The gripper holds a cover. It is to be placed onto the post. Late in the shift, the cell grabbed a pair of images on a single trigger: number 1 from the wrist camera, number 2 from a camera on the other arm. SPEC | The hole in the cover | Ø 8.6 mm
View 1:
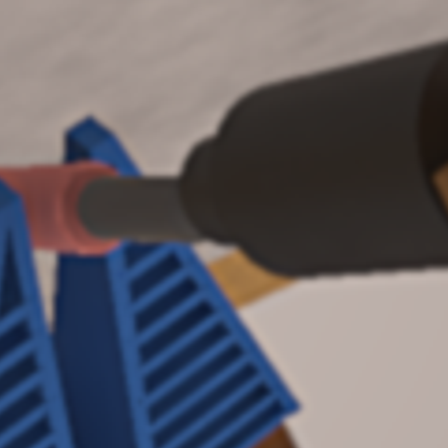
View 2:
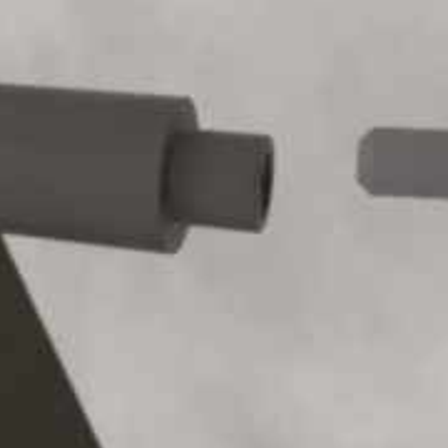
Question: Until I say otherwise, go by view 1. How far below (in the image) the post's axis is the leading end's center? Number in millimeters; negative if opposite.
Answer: -2.0
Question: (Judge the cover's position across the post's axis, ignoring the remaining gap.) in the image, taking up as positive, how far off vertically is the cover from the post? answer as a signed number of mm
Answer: +2.0 mm
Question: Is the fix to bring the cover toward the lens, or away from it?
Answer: Away from the lens, 5.2 mm.
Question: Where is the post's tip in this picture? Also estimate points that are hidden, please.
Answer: [204, 209]
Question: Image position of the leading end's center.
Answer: [224, 190]
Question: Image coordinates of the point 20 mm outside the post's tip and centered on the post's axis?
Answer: [323, 210]
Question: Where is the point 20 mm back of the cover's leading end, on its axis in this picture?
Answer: [354, 170]
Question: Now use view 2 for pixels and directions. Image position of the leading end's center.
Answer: [266, 184]
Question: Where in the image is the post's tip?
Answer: [357, 160]
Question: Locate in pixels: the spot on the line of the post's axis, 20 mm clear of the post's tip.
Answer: [185, 152]
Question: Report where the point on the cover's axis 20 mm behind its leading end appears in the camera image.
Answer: [111, 169]
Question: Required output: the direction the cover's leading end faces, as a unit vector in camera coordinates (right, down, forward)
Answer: [0.94, 0.09, -0.34]
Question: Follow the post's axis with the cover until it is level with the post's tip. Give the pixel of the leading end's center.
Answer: [355, 188]
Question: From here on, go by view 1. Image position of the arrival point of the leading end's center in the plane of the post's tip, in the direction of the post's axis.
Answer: [166, 191]
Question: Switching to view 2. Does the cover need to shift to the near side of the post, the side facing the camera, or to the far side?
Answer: near
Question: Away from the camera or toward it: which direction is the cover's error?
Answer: Away from the camera.
